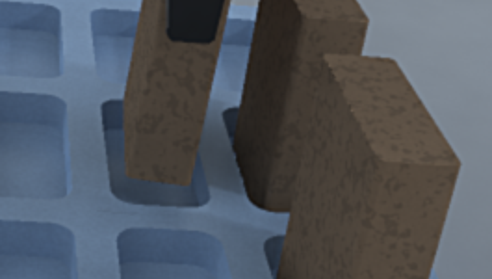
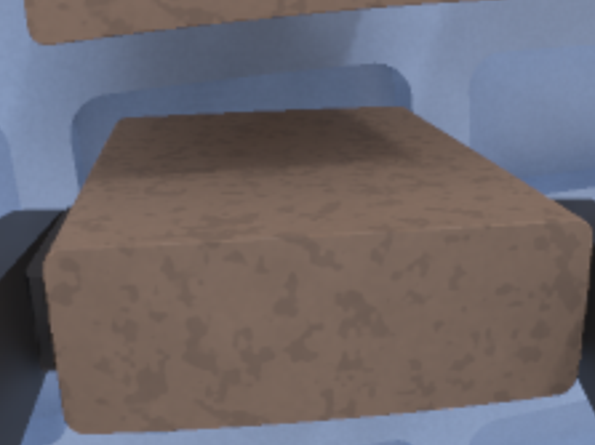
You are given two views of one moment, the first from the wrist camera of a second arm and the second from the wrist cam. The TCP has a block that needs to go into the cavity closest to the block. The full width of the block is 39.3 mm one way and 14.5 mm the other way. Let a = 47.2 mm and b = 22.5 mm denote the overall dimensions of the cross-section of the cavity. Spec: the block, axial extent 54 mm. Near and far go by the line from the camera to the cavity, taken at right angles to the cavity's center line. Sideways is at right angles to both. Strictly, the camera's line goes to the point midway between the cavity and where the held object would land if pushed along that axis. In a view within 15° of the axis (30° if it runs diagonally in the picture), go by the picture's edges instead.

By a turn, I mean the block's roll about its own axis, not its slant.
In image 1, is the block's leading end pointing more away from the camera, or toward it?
Away
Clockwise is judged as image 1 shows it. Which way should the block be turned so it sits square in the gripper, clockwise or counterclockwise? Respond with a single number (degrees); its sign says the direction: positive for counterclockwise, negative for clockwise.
0
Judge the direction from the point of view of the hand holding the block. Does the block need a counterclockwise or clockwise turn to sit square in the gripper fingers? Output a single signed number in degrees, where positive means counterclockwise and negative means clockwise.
0
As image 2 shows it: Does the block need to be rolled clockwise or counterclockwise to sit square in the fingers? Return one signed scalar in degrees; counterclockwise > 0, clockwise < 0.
0
